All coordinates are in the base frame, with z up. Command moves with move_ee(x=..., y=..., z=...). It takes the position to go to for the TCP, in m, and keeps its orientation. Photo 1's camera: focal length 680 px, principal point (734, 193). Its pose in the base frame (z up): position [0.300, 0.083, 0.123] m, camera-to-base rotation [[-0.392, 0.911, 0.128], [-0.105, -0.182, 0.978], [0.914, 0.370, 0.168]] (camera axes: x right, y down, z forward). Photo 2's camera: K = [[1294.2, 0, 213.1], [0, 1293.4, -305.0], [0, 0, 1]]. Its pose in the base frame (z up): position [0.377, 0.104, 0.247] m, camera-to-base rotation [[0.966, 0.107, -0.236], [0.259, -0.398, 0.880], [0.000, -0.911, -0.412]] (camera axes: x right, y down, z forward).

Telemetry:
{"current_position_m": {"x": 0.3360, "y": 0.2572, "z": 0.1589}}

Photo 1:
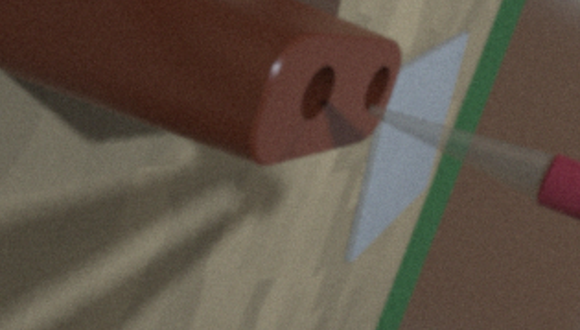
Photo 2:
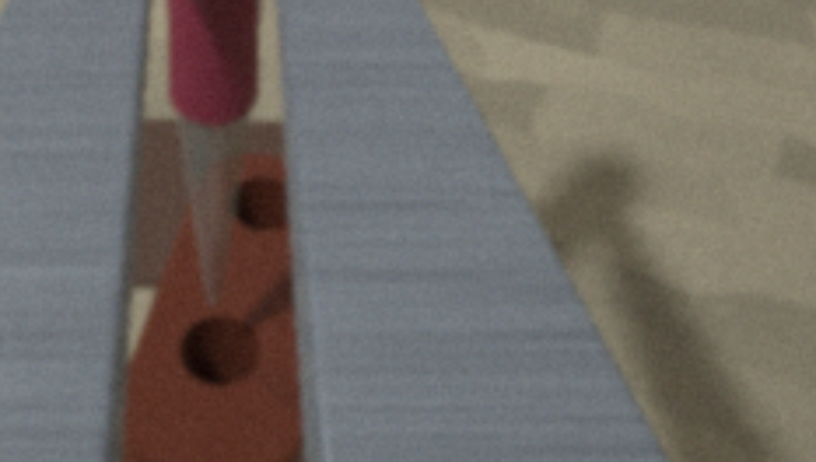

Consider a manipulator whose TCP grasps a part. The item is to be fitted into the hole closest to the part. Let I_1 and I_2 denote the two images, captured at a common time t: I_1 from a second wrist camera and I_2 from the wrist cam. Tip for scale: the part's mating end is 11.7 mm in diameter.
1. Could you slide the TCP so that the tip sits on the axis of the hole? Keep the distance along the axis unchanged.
move_ee(x=0.3369, y=0.2578, z=0.1589)
